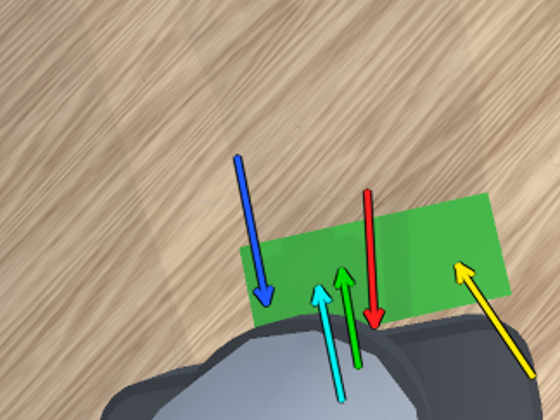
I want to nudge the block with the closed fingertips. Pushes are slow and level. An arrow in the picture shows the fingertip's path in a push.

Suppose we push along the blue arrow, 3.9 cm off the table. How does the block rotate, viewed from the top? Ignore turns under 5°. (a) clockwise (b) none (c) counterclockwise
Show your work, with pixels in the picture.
The push goes from (237, 157) to (266, 303).
In the picture, it goes mostly down.
The center of mass is at (378, 272).
The push's line passes left of the center of mass.
Pushing down, left of the center of mass, turns it counterclockwise.
Answer: c
